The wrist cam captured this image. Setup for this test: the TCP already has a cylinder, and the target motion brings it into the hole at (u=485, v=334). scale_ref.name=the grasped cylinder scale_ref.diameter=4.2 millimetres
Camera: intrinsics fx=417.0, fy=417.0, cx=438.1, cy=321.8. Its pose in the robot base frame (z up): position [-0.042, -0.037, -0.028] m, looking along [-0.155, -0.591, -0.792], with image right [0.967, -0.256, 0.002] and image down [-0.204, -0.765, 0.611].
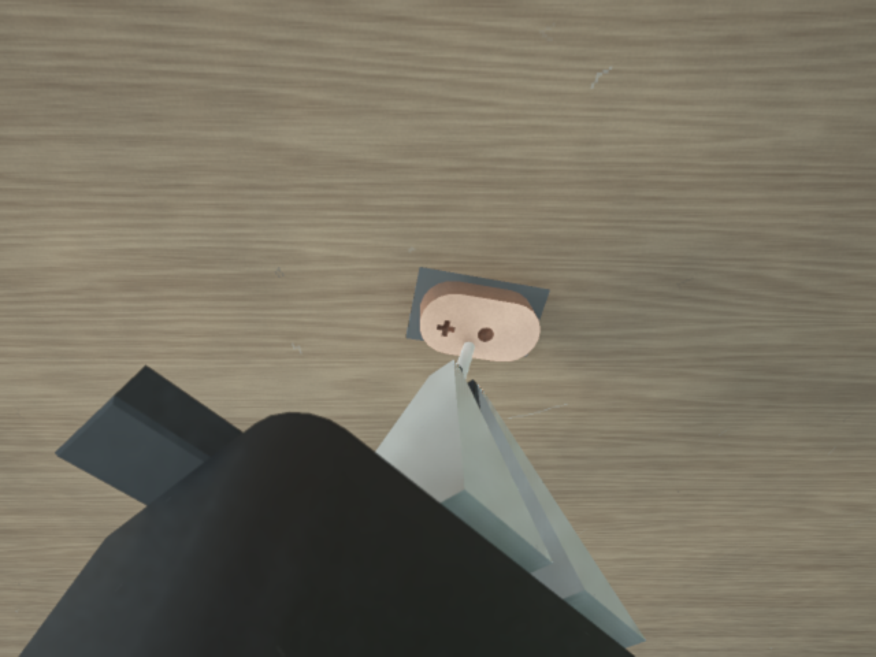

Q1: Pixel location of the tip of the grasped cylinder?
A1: (469, 347)

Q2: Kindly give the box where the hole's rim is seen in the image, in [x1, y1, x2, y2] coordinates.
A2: [477, 327, 493, 341]

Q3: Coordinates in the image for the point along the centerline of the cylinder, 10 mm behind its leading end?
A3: (464, 360)

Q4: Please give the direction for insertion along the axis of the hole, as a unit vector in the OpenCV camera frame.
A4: [-0.04, -0.47, 0.88]

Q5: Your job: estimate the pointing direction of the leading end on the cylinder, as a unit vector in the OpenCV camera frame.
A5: [0.22, -0.41, 0.89]

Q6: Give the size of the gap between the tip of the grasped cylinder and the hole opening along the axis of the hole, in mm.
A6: 1 mm

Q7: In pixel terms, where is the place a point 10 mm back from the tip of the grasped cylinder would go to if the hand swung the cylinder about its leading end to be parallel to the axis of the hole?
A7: (472, 362)

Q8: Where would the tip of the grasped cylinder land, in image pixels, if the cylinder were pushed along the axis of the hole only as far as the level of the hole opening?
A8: (468, 345)

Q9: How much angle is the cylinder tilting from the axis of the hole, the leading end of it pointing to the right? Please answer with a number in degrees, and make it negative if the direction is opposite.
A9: 13

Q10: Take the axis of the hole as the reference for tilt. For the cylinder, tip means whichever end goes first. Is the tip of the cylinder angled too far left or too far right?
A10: Too far right

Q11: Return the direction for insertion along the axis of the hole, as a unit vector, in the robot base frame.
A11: [-0.08, -0.16, -0.98]

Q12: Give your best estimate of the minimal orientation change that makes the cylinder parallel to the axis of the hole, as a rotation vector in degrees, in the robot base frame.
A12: [6, 13, -3]

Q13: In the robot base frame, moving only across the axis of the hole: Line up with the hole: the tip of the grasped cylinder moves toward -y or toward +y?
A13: +y

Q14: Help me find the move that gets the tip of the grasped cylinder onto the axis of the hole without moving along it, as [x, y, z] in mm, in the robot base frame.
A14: [6.8, 2.4, -0.9]

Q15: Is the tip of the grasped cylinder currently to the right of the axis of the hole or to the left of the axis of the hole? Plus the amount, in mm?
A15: Left, 7 mm

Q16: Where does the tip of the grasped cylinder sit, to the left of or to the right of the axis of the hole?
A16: Left

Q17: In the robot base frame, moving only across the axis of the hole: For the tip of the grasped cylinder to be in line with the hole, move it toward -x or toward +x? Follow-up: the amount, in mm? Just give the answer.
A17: +x, 7 mm

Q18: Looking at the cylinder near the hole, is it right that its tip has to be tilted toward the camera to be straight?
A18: Yes

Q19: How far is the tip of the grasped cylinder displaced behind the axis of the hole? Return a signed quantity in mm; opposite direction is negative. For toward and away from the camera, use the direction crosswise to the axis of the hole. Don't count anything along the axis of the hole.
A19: 3
